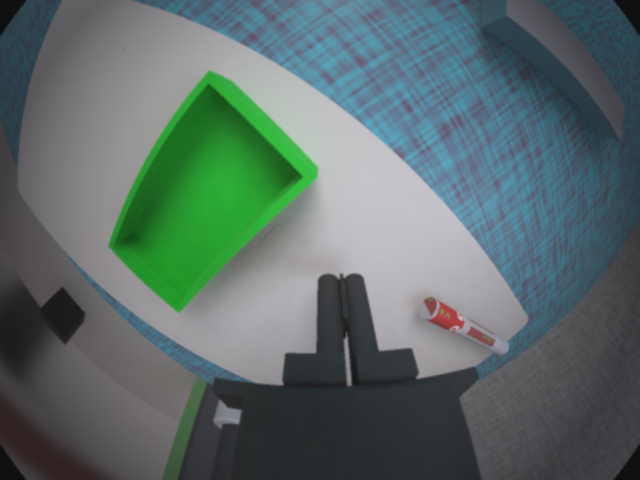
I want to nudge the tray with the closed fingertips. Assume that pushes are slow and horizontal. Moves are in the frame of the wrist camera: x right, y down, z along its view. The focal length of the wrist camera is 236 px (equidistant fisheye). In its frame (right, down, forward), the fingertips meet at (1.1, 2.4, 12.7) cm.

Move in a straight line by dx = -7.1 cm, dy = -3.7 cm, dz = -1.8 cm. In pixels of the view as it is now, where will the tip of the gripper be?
(202, 216)

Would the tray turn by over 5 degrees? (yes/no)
no

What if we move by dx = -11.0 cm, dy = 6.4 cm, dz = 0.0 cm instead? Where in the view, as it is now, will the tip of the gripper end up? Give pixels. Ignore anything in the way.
(178, 367)

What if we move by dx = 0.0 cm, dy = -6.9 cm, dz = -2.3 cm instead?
(344, 144)

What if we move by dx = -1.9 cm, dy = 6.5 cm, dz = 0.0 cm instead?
(307, 384)

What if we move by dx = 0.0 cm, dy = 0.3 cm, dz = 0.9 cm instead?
(339, 286)

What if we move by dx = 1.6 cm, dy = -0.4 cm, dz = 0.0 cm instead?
(370, 276)

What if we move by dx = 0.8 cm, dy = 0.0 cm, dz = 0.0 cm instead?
(354, 285)
